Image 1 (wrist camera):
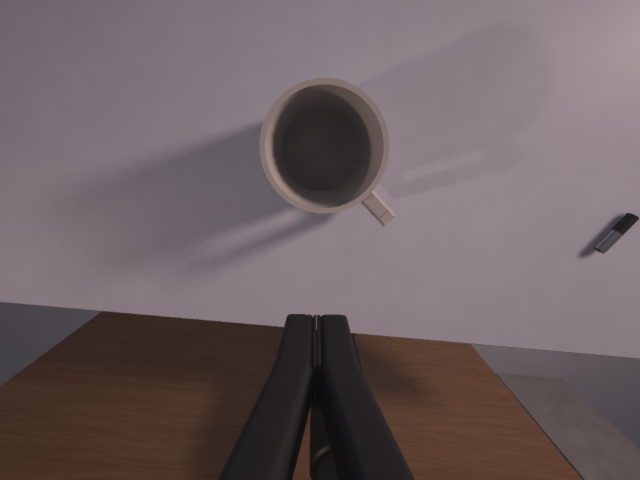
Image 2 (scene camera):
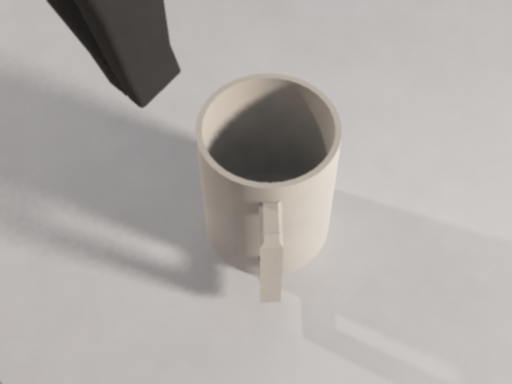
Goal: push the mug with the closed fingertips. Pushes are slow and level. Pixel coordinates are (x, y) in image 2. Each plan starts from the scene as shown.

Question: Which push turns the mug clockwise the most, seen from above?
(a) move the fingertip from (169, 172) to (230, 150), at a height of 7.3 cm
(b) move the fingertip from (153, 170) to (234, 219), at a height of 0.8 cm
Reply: (a)
